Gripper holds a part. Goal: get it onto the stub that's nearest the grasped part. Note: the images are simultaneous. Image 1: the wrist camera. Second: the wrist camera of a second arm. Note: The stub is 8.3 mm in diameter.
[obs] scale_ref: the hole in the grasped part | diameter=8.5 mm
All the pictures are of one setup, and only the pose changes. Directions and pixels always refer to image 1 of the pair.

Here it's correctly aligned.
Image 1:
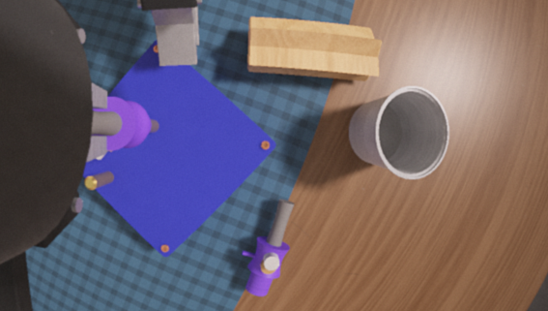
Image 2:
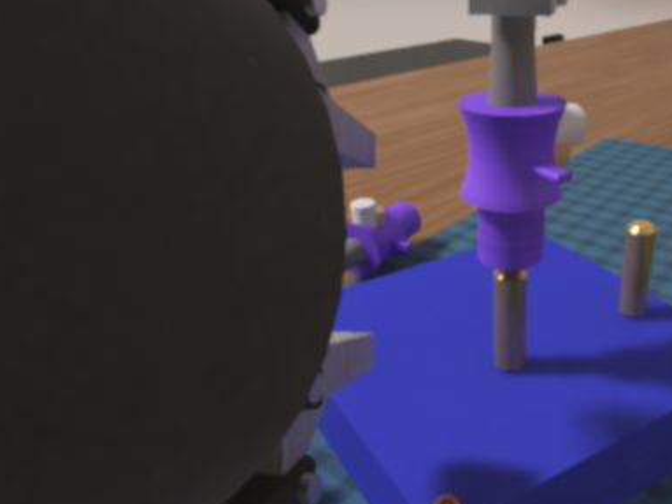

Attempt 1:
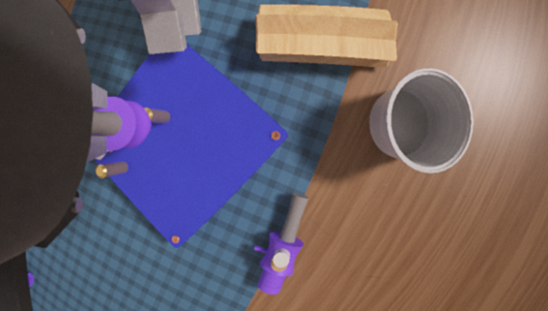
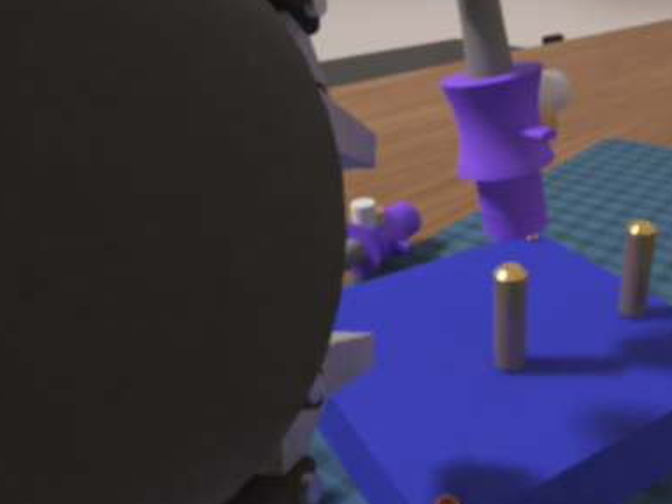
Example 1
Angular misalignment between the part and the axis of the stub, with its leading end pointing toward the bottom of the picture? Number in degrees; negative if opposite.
1
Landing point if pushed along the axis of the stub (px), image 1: x=144, y=125

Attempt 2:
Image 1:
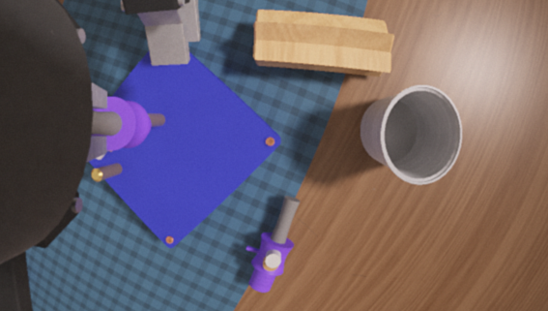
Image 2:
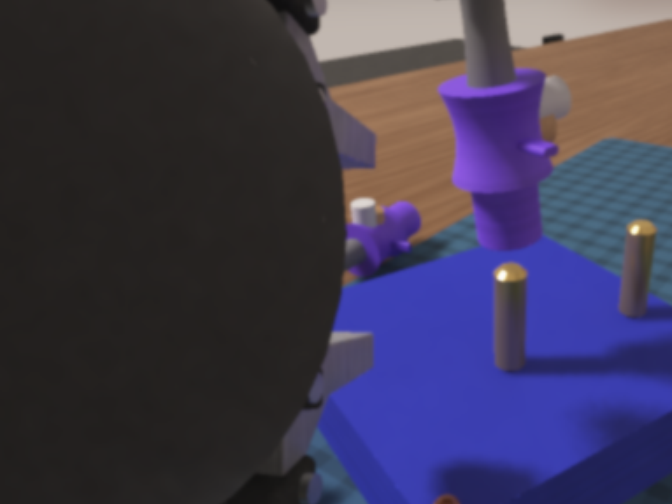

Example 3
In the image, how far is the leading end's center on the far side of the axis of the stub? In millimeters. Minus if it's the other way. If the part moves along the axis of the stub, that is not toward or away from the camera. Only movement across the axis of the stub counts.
-0.6

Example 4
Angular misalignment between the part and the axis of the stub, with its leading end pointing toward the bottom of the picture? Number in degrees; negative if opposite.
2
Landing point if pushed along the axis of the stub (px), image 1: x=142, y=124

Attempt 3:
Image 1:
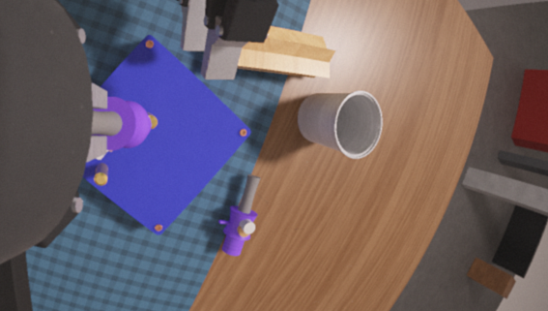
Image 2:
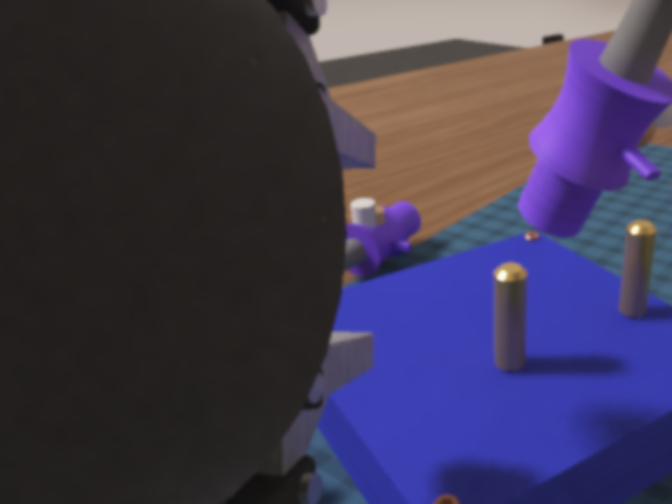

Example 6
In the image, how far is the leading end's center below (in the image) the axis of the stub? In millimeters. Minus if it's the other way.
-0.2

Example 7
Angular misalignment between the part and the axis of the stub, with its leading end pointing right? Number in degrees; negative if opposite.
22
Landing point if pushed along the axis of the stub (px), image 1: x=135, y=122

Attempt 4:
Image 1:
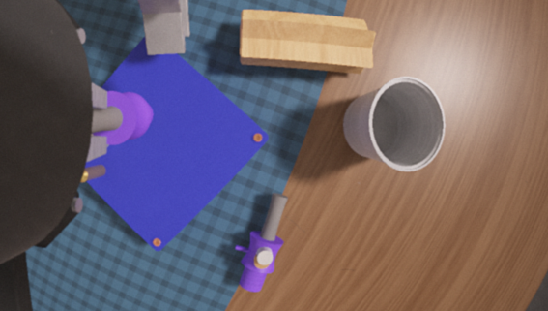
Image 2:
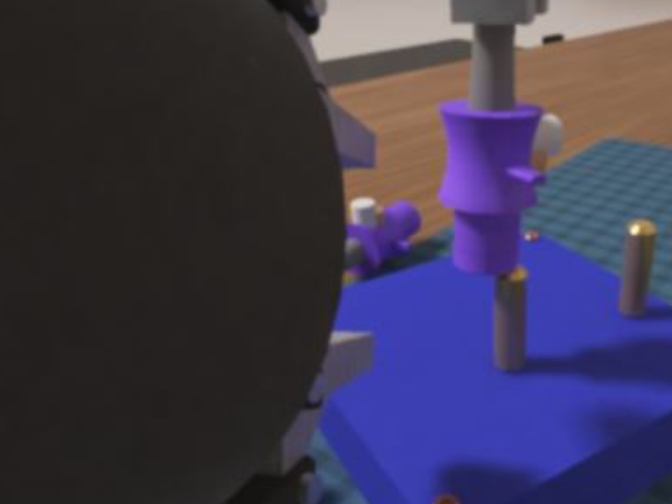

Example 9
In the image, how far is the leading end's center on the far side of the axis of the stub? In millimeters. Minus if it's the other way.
-5.7

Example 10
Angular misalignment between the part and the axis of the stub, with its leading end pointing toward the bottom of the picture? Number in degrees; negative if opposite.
-5
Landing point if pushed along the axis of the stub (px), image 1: x=139, y=114
